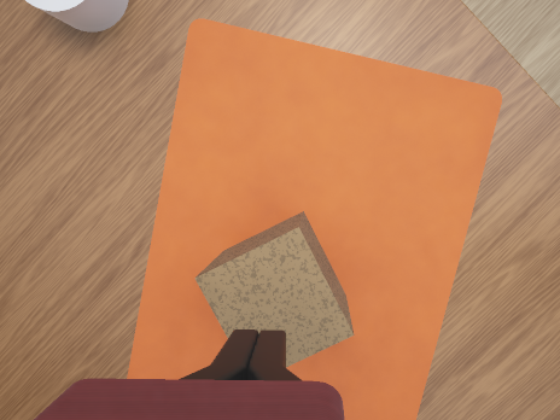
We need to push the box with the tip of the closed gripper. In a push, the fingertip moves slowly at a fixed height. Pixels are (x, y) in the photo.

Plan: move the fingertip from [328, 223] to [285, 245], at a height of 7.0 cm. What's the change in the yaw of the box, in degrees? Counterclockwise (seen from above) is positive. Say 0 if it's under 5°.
19
